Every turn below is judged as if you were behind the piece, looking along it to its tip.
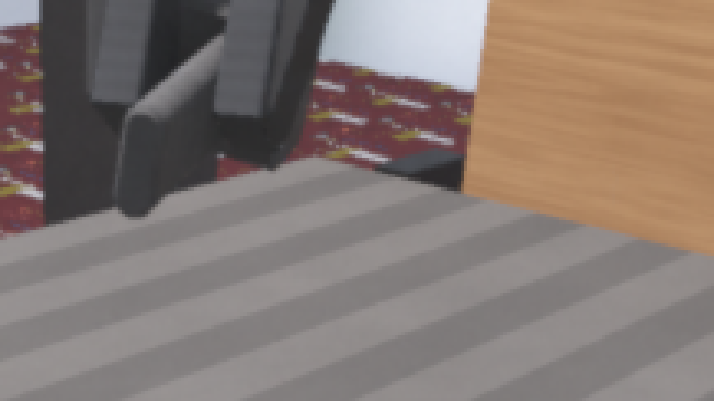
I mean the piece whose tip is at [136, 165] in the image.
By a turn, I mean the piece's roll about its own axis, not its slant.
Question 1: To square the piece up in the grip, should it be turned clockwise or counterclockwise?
clockwise
